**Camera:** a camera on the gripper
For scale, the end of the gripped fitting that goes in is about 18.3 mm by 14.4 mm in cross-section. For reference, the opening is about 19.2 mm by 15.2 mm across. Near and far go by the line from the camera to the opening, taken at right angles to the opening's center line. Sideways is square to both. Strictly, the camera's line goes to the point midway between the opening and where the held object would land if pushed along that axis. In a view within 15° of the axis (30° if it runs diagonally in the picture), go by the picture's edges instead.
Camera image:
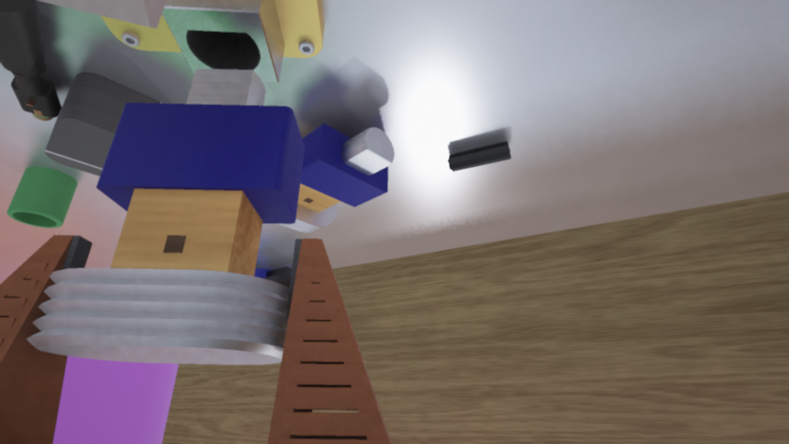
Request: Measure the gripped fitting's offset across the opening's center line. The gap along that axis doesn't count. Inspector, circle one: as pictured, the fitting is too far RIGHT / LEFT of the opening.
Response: Right
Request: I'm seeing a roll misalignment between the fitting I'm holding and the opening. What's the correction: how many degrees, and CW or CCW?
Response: 2.2° CW
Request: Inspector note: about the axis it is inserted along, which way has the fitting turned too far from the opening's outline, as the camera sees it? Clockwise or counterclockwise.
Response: counterclockwise
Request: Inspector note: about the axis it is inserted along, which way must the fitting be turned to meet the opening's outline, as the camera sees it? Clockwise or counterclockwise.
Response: clockwise
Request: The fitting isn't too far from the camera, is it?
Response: No, it isn't.
